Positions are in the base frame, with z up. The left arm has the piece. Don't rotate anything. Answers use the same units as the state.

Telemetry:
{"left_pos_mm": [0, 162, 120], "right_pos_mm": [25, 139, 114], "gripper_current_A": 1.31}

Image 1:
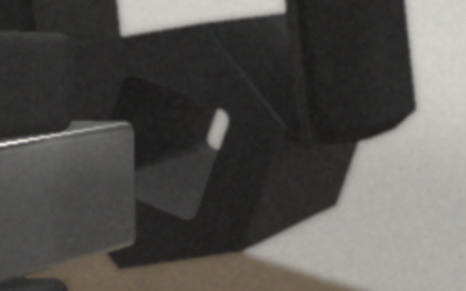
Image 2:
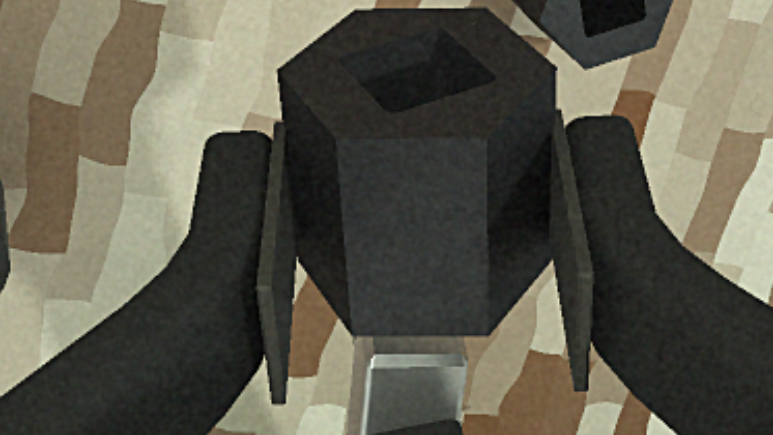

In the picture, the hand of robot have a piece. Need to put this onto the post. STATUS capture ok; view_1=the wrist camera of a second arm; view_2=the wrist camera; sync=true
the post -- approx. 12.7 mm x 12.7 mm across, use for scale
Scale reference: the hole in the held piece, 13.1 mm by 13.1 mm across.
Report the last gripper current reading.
1.31 A
